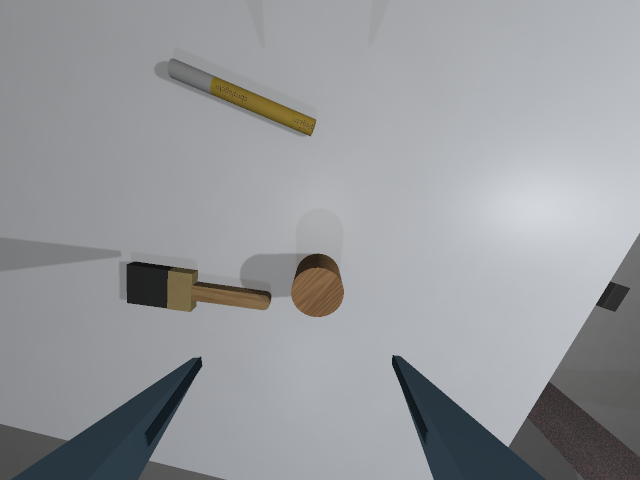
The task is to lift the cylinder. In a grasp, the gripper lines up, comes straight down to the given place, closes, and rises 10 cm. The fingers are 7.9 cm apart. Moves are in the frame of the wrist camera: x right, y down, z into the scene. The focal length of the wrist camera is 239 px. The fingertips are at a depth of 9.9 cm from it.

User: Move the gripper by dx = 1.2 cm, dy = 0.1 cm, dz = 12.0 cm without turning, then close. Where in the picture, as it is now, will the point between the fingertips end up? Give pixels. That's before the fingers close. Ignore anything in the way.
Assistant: (322, 295)

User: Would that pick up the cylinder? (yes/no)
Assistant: no

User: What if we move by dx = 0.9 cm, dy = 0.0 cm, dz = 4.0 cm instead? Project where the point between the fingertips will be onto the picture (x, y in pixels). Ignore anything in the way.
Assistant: (319, 325)

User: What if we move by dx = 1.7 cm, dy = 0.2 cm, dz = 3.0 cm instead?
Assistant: (333, 337)

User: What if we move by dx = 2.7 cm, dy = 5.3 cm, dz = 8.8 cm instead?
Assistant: (342, 371)

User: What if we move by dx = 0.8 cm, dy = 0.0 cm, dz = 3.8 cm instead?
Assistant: (317, 327)
